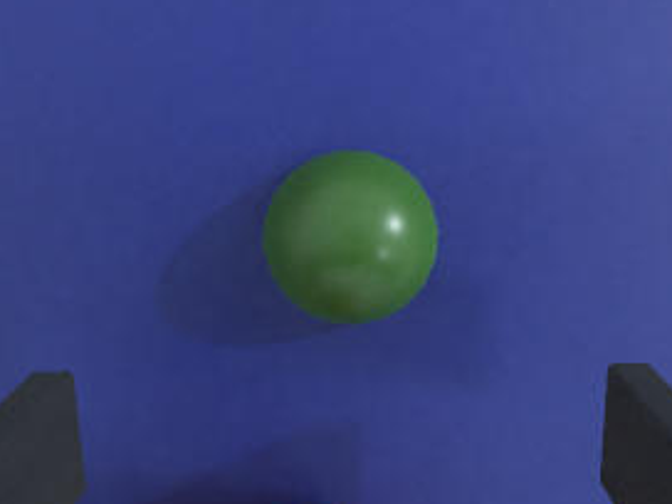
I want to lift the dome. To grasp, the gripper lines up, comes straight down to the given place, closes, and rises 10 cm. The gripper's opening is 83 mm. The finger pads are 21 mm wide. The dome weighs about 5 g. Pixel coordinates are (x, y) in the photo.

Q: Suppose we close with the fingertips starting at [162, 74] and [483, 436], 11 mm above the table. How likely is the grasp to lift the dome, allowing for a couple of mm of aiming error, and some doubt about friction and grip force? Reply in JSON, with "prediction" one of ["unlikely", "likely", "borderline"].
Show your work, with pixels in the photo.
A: Way in: clear.
The fingers overlap it by 5 mm from their tips.
They meet a corner or a slope.
That's too steep for friction to hold.
Answer: {"prediction": "unlikely"}
